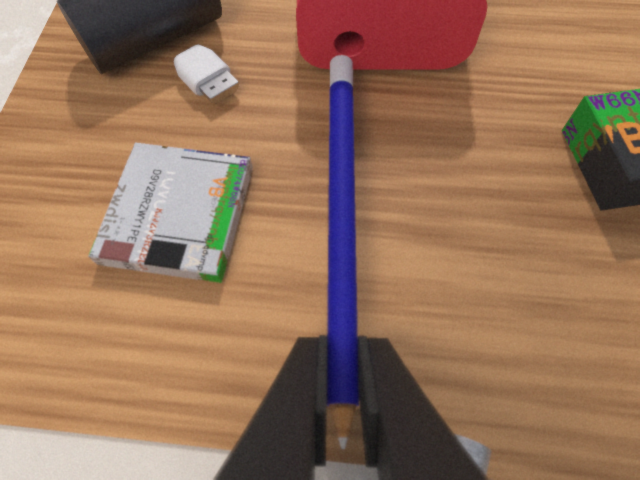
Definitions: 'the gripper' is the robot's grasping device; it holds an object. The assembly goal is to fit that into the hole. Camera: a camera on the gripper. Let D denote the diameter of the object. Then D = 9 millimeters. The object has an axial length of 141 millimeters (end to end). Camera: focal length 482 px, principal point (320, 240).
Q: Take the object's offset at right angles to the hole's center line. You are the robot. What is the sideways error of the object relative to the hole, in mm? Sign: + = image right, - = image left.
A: -3.3 mm
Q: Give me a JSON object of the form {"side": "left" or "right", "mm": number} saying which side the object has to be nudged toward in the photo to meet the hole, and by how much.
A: {"side": "right", "mm": 3.3}
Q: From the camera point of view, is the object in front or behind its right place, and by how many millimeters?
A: Behind, 2.8 mm
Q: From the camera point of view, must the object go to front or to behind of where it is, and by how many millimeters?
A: To front, 2.8 mm
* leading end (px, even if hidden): (341, 62)
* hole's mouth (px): (349, 44)
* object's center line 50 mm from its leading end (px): (341, 165)
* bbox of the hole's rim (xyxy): [334, 32, 364, 56]
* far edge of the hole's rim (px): (349, 56)
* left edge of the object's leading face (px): (332, 62)
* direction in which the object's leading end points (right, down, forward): [0.02, -0.89, 0.45]
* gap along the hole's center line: 6.6 mm
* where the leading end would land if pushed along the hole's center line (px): (341, 50)
